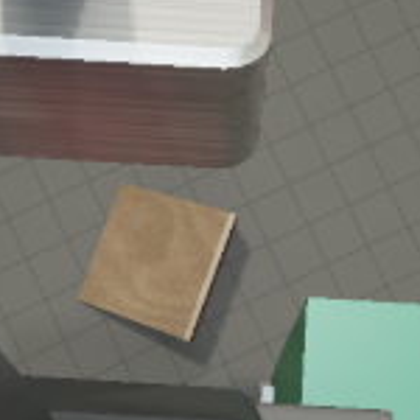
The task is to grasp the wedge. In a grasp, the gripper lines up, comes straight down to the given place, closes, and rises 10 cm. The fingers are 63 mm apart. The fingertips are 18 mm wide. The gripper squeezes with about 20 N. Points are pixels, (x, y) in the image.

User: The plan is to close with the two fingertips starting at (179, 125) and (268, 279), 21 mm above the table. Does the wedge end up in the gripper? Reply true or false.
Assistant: false
